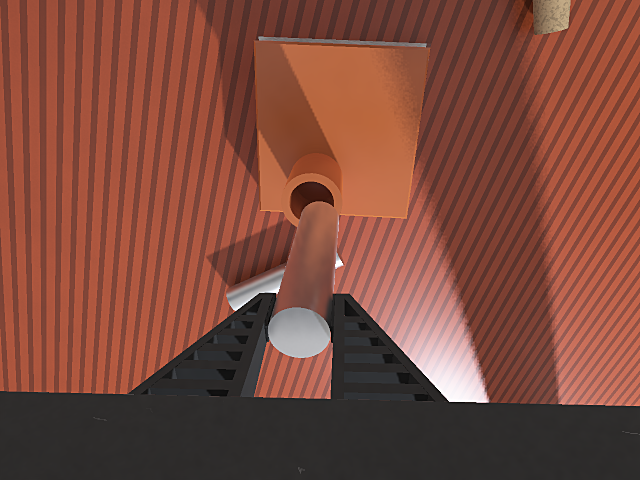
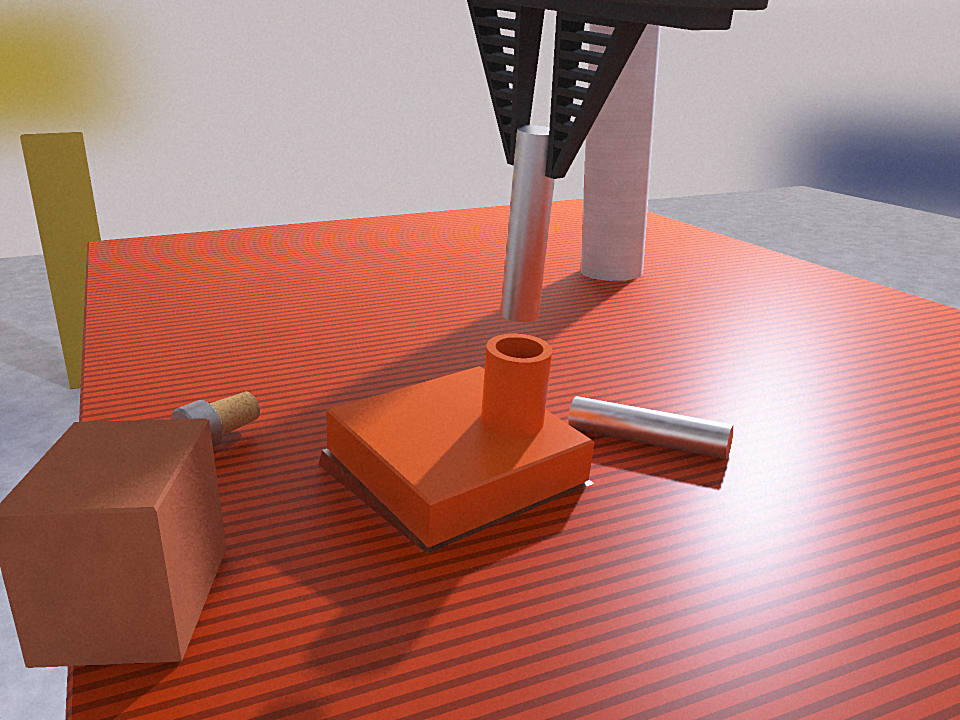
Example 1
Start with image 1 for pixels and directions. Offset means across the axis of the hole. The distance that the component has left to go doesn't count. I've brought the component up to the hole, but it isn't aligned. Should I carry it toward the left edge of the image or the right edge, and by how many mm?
The left edge, 4.5 mm
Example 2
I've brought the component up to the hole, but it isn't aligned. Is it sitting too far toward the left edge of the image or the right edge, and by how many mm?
The right edge, 4.5 mm
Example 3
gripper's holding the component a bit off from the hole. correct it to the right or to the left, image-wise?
to the left
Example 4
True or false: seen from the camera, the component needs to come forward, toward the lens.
True
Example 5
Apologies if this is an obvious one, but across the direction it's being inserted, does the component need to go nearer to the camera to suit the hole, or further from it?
nearer
